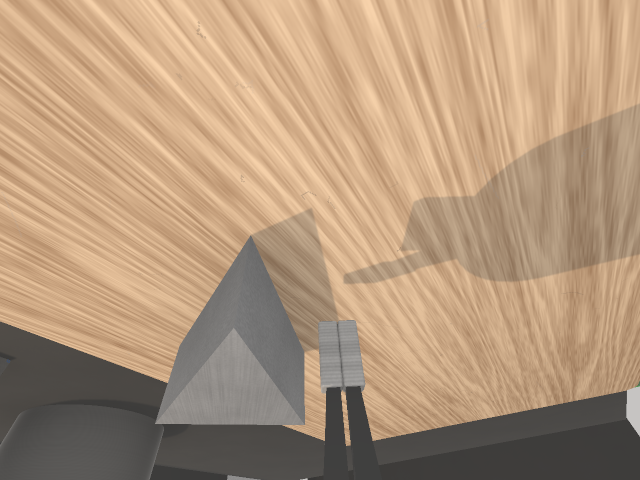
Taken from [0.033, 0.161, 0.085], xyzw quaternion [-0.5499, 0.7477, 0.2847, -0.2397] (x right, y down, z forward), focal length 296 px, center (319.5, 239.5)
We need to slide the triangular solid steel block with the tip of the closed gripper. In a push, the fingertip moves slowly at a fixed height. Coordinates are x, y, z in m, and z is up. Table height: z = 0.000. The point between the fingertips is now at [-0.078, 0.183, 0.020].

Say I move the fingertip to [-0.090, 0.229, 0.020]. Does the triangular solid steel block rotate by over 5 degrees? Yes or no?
No

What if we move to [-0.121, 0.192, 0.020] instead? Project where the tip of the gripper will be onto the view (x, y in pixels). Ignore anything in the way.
[340, 368]

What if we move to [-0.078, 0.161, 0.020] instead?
[389, 314]

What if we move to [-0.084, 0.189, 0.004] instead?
[324, 304]
